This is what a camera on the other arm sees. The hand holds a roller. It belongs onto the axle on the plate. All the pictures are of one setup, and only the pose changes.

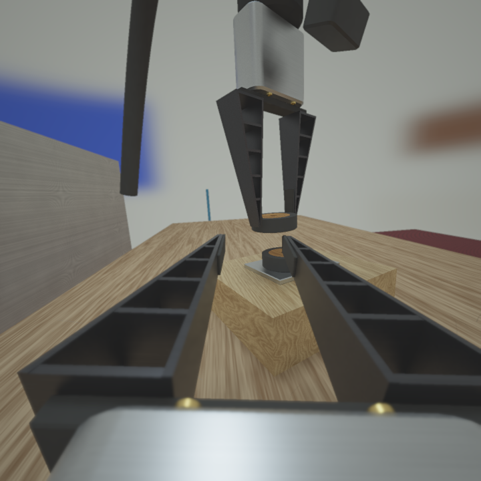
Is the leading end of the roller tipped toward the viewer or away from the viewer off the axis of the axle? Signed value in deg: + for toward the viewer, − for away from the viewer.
-2
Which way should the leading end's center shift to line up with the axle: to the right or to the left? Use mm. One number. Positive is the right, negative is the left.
11
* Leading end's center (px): [274, 228]
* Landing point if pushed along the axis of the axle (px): [274, 234]

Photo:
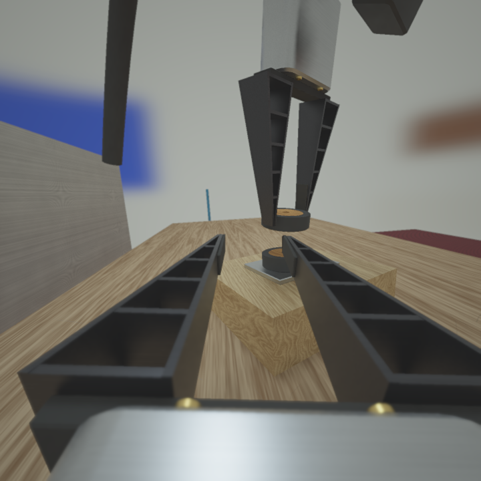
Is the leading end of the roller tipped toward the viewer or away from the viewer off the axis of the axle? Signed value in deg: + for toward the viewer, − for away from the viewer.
-6
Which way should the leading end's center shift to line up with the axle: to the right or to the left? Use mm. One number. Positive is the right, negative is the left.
0
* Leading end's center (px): [284, 225]
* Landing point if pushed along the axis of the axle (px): [284, 235]
